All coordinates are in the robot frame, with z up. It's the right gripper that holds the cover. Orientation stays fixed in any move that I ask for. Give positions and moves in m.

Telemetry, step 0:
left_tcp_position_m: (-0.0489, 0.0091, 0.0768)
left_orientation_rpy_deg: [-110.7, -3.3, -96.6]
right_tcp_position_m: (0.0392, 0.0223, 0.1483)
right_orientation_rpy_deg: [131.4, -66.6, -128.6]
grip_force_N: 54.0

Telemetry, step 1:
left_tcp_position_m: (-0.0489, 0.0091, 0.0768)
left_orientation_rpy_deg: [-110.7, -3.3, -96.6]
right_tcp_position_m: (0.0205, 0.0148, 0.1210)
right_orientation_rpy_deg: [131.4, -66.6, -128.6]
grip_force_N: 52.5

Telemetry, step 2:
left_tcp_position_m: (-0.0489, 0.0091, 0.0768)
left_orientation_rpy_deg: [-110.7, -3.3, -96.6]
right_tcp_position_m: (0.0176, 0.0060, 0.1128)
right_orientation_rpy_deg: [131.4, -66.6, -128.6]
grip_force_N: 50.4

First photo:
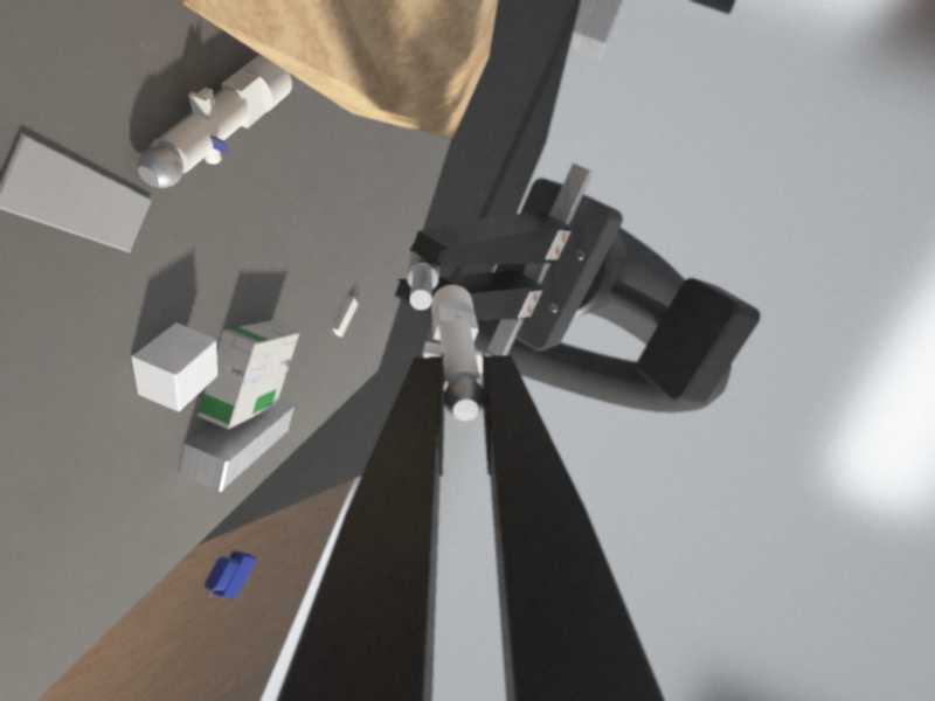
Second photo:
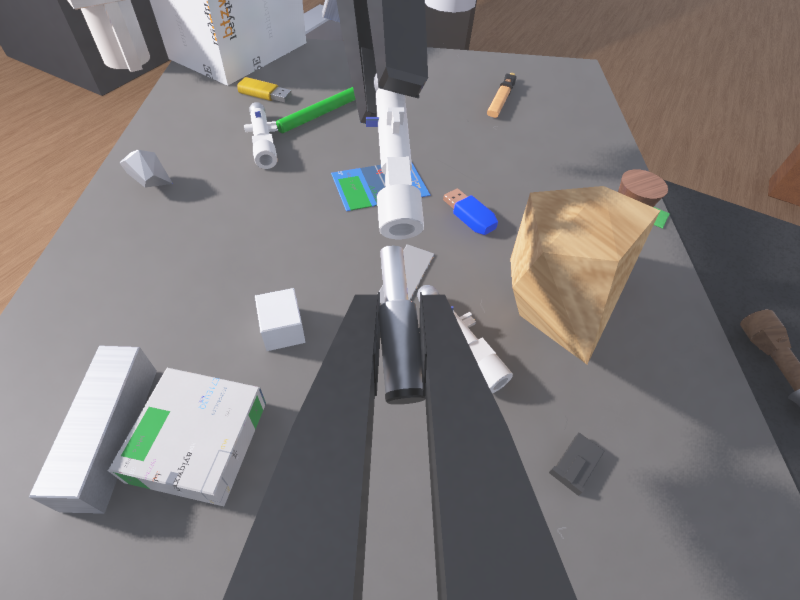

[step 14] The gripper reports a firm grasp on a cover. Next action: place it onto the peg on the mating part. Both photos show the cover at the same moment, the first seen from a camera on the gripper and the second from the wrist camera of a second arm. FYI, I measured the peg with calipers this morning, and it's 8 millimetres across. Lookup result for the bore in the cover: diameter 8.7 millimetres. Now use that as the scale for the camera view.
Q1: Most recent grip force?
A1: 50.4 N
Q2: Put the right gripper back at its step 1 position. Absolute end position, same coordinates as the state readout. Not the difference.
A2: (0.0205, 0.0148, 0.1210)
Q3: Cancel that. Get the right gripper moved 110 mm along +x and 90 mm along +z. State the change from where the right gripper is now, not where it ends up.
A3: (0.1100, 0.0000, 0.0900)
